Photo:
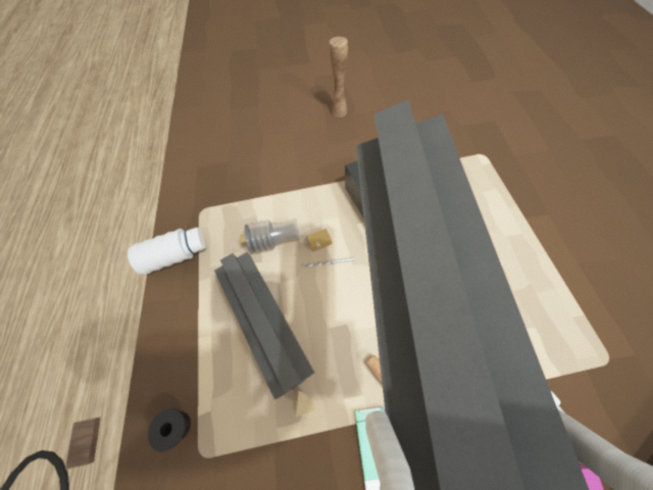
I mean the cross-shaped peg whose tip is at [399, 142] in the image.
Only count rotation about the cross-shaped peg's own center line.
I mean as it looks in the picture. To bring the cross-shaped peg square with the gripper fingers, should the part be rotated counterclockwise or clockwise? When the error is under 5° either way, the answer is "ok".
Clockwise
